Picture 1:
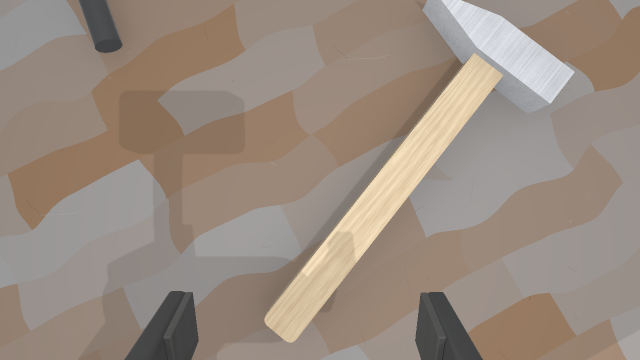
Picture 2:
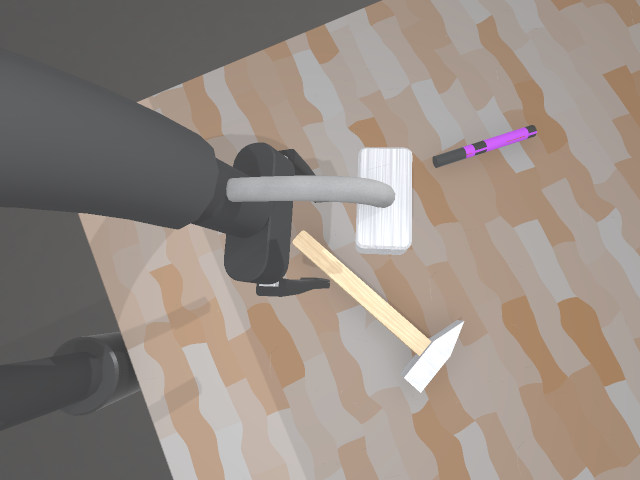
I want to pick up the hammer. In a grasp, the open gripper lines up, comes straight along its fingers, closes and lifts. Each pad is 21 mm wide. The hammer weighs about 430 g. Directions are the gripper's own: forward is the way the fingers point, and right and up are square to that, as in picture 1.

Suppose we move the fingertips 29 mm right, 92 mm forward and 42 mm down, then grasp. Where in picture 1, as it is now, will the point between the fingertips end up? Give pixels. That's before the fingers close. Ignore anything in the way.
(358, 271)

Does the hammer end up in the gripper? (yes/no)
no
